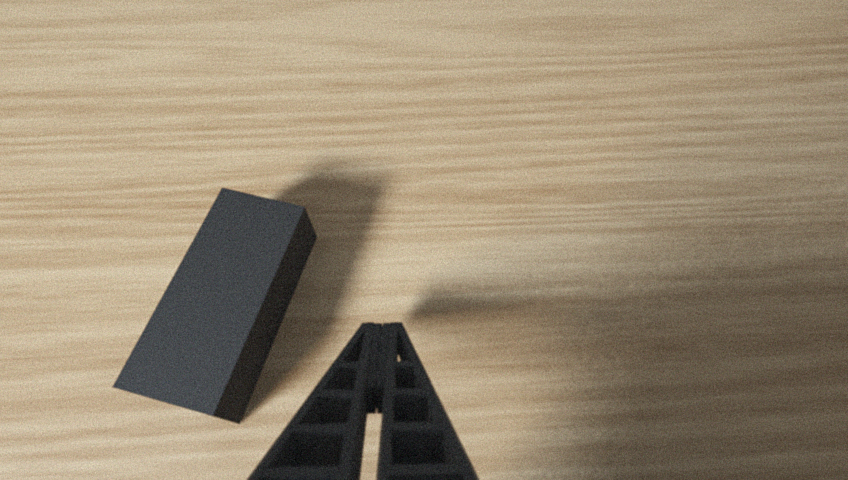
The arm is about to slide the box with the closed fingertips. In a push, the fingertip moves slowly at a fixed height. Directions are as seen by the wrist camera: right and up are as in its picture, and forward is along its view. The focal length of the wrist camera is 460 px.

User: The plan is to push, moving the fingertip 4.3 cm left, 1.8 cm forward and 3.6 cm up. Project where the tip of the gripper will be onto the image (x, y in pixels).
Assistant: (263, 221)

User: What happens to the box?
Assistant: It slides, and turns counterclockwise by about 25° (seen from above).

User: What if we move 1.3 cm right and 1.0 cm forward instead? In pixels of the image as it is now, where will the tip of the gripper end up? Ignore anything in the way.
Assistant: (425, 328)
